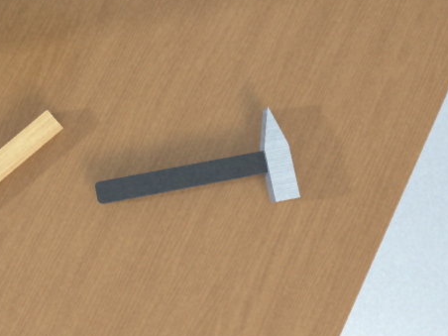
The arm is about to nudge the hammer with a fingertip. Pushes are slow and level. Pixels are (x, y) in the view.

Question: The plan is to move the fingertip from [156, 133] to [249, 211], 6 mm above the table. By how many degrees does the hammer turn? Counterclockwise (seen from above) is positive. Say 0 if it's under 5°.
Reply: 63
